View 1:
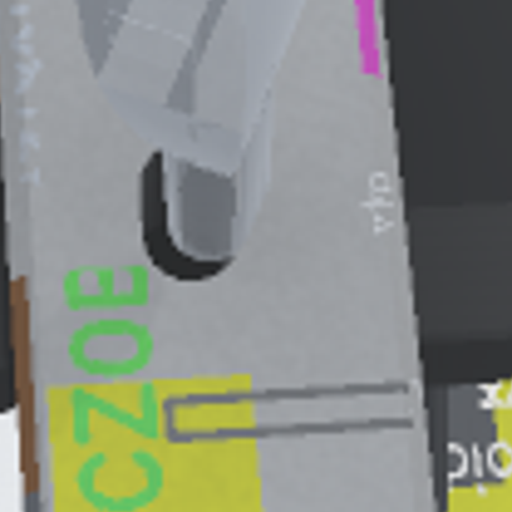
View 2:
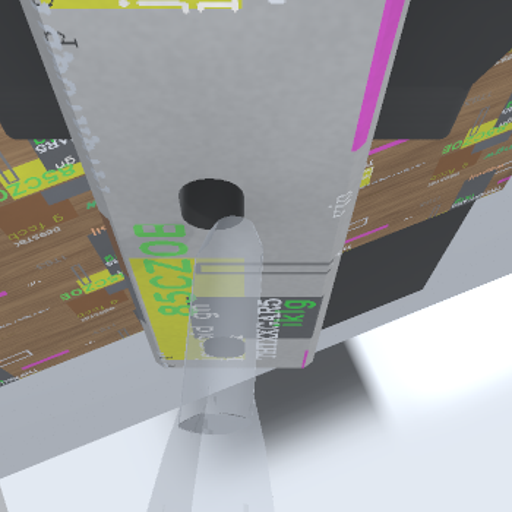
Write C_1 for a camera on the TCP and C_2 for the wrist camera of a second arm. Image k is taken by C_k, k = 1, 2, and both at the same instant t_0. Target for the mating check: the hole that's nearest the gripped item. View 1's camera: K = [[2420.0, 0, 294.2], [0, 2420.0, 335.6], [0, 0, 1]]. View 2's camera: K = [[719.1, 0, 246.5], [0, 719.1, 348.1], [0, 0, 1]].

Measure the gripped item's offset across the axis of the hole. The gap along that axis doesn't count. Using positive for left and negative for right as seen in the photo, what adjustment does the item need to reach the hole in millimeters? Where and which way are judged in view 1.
+2 mm

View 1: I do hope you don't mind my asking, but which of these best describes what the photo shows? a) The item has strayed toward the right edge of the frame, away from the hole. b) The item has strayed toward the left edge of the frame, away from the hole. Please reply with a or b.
a

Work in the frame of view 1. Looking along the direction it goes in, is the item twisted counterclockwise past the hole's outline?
No.

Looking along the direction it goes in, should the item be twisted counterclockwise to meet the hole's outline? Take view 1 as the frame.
Yes.

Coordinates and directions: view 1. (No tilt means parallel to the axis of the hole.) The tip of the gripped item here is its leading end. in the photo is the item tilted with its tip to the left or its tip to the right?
right

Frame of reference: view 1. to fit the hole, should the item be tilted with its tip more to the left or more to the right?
left
